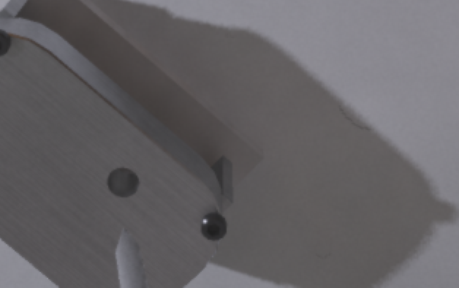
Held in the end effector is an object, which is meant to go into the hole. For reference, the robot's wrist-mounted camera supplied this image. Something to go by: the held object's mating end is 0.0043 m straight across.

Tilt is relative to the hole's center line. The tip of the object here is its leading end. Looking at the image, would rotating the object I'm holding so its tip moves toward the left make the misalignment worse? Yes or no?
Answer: Yes
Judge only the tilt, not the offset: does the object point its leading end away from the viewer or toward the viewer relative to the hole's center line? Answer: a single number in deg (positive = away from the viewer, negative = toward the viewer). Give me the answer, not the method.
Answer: 10.4
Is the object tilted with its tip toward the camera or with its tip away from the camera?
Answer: It's tilted 10.4° with its tip away from the camera.
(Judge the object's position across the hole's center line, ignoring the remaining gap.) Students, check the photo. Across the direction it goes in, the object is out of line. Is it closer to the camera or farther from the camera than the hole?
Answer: Closer
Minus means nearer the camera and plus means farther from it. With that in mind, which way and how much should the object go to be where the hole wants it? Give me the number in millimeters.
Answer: +1 mm
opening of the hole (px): (123, 182)
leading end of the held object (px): (124, 230)
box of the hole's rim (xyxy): [107, 167, 139, 197]
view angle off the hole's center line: 36.2°
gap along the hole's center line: 0.014 m
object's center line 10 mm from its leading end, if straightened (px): (115, 272)
